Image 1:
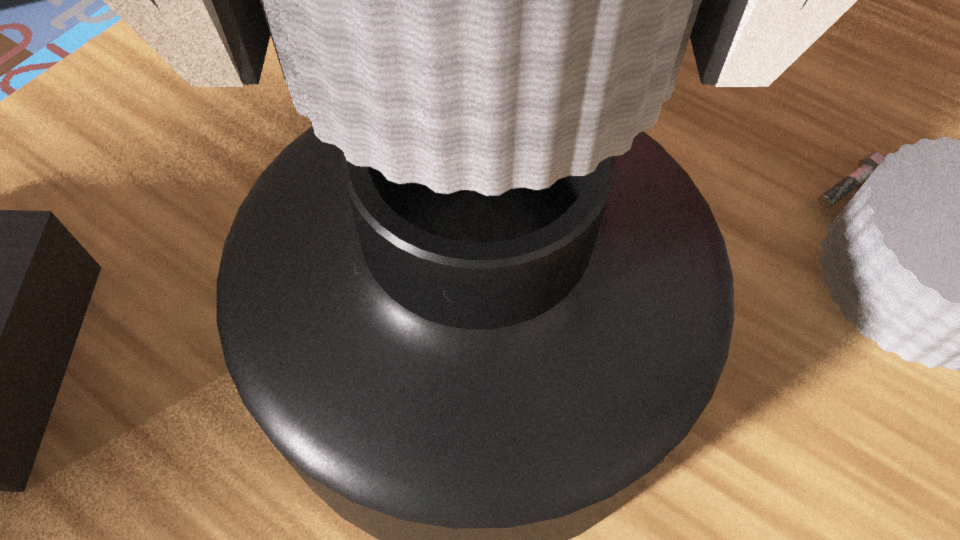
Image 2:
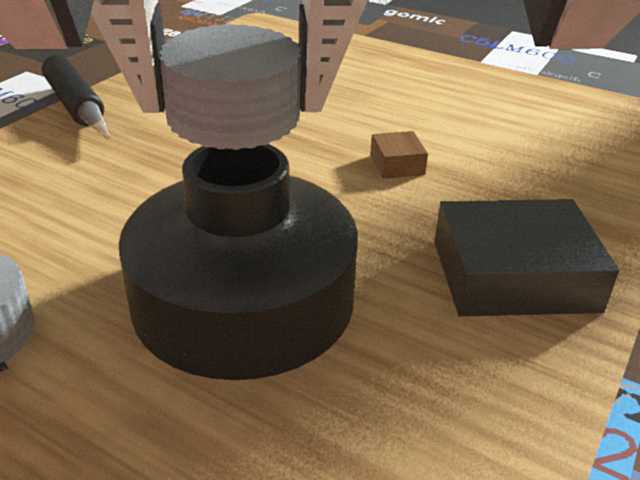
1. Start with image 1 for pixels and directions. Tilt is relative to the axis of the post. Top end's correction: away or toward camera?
toward

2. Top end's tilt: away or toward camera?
away

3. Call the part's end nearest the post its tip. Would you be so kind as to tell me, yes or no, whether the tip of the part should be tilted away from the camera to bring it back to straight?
Yes
